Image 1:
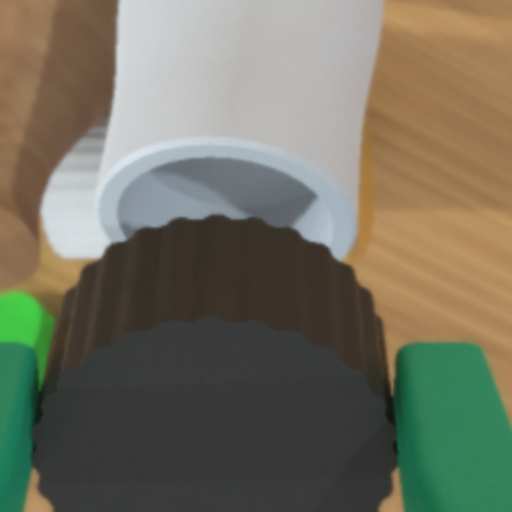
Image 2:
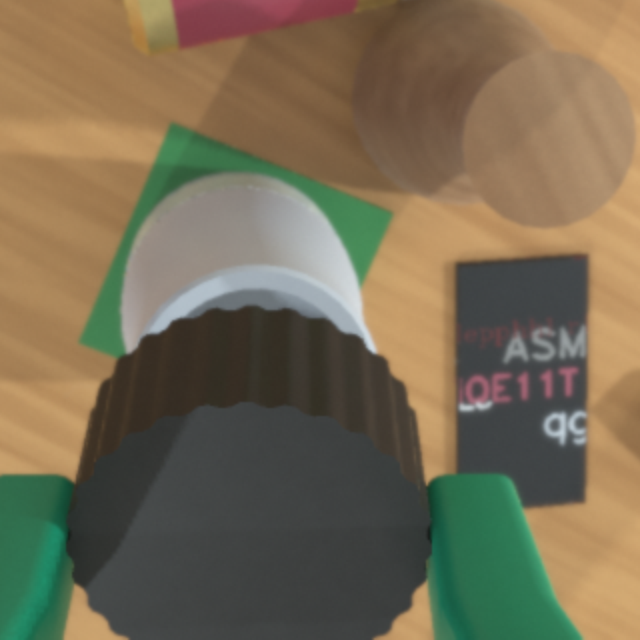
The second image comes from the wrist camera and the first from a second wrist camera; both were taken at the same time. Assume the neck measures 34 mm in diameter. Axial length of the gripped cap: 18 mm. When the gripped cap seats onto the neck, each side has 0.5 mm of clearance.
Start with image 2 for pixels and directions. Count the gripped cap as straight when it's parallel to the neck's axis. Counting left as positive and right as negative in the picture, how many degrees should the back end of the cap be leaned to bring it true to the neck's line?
-7°
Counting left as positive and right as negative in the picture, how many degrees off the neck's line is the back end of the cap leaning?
7°
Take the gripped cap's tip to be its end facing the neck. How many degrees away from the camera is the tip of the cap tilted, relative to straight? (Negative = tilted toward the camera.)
-18°
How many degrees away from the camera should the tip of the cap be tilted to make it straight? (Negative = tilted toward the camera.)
18°
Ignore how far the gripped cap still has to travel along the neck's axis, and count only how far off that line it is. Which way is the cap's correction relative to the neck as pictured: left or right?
Right
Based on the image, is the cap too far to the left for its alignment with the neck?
Yes
